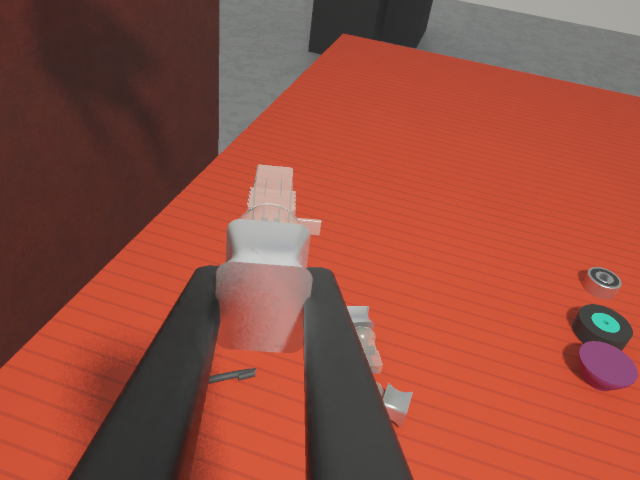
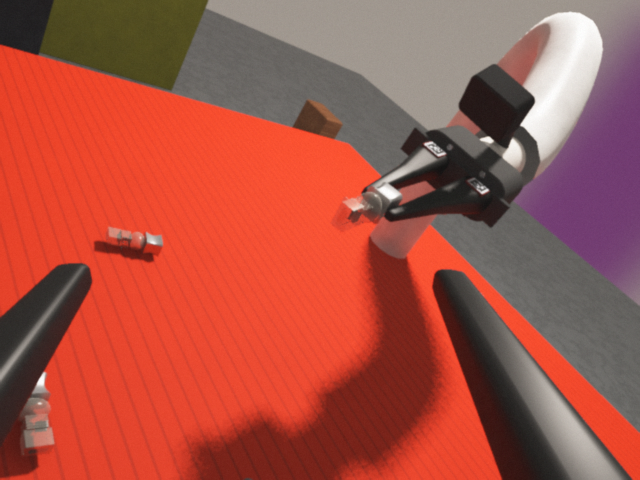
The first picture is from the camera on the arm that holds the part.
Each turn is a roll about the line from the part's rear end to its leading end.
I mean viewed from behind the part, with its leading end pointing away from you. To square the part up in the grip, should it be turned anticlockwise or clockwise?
anticlockwise

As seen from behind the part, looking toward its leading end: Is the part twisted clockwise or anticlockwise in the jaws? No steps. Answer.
clockwise

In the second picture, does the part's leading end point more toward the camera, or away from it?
toward

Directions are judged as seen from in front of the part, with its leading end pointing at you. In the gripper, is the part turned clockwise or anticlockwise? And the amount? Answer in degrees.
anticlockwise, 4.1°
